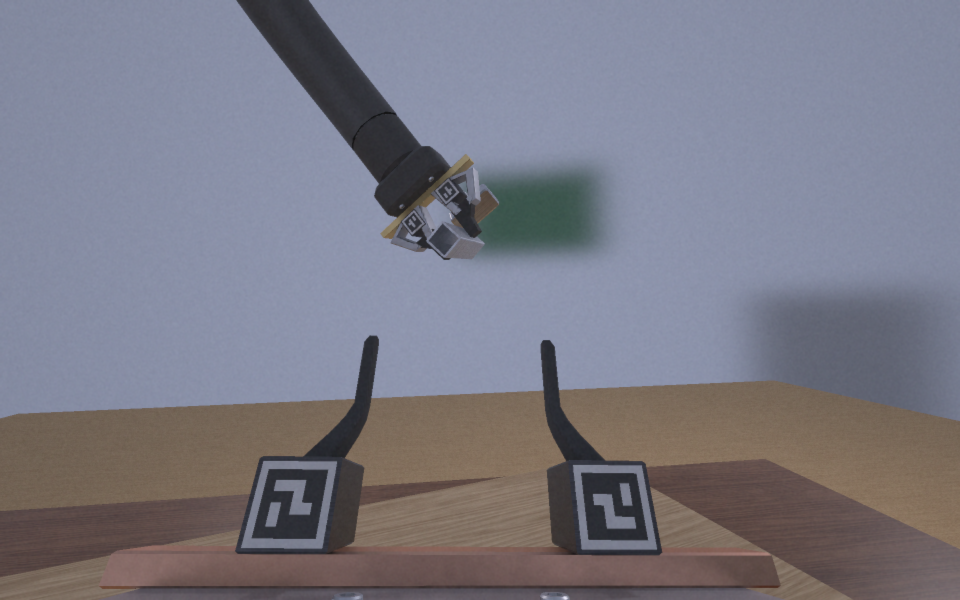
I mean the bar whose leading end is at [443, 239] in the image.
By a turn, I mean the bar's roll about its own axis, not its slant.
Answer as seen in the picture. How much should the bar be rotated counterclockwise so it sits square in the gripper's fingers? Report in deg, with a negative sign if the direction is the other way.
-9.8

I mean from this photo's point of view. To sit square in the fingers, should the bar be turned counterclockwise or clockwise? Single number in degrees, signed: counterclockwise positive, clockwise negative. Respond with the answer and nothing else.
-9.8

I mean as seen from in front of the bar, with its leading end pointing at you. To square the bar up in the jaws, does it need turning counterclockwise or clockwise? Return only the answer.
clockwise

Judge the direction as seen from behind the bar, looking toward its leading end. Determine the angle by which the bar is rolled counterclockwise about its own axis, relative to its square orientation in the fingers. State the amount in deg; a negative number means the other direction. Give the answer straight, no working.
-9.8
